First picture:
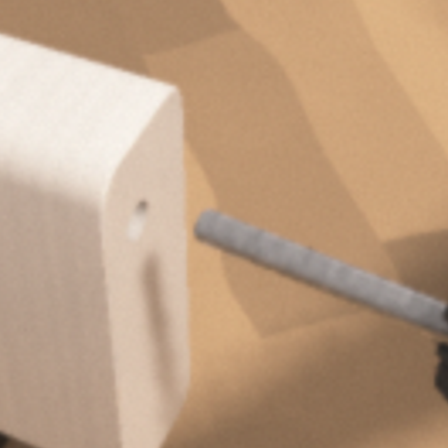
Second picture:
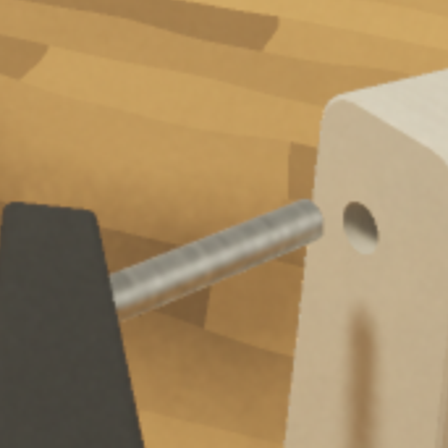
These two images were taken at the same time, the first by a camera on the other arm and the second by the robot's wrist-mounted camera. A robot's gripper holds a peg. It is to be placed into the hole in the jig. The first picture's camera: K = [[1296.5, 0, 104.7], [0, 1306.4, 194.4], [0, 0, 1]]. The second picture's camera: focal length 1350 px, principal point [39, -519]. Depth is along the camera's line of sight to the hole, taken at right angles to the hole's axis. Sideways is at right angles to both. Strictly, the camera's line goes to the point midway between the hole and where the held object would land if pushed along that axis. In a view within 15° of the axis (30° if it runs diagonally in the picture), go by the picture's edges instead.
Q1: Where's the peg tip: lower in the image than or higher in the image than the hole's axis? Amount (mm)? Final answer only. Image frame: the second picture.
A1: Higher, 2 mm
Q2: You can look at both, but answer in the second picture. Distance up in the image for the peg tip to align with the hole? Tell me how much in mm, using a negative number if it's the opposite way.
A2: -2
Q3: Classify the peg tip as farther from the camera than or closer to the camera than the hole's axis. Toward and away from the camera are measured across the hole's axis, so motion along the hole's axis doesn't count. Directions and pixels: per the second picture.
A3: Closer
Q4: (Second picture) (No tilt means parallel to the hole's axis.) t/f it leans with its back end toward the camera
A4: false
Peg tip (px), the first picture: [199, 223]
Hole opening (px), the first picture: [137, 221]
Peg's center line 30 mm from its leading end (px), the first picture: [440, 320]
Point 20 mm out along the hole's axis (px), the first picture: [289, 273]
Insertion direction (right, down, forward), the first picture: [-0.88, -0.30, 0.37]
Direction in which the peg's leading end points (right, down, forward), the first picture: [-0.88, -0.35, 0.31]
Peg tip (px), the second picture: [313, 217]
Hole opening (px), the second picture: [360, 227]
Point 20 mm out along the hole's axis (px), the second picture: [229, 269]
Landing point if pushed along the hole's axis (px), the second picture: [365, 202]
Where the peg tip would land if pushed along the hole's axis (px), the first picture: [137, 202]
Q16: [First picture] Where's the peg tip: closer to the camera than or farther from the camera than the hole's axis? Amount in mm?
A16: Closer, 2 mm
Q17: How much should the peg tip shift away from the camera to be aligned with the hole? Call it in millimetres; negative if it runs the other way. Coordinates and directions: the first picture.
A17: 2
